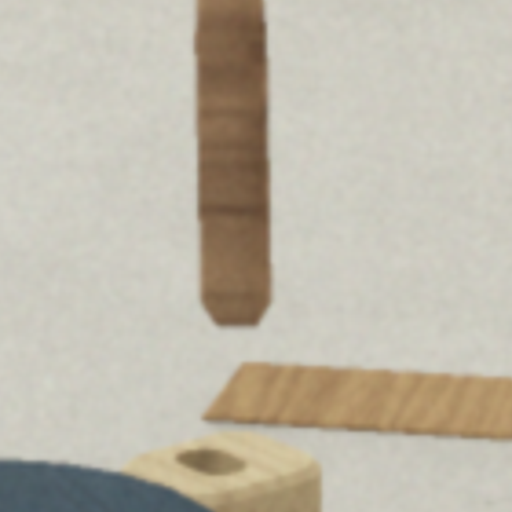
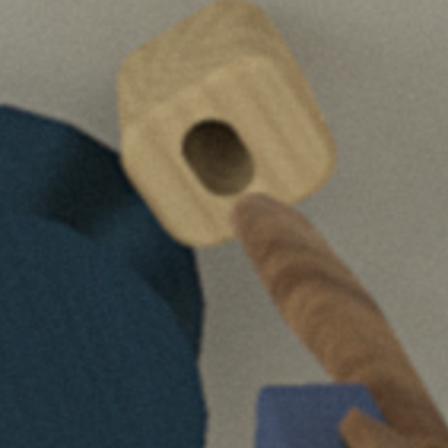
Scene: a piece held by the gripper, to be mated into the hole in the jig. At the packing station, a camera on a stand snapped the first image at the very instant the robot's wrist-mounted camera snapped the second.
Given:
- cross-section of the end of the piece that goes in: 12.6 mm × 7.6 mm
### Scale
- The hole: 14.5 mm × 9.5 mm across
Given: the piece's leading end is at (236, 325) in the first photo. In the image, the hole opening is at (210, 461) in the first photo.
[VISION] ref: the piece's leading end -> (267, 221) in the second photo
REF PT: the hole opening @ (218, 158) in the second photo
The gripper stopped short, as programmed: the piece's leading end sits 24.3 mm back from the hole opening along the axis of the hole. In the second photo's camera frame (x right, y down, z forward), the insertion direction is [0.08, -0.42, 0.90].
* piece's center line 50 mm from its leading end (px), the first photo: (230, 24)
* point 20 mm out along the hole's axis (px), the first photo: (208, 350)
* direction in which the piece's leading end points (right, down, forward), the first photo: [0.01, 0.99, 0.15]
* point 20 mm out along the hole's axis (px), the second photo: (231, 207)
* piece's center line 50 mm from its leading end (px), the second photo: (333, 316)
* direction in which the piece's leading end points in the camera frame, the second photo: [0.07, -0.22, 0.97]
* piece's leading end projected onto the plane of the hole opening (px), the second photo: (248, 159)
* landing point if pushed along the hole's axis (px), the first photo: (239, 461)
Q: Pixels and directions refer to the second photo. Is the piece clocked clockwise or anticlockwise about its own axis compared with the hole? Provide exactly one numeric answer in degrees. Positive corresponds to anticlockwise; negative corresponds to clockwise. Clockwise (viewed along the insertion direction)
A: 26
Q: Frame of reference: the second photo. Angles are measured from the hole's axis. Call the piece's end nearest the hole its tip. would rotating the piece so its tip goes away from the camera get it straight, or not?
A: no
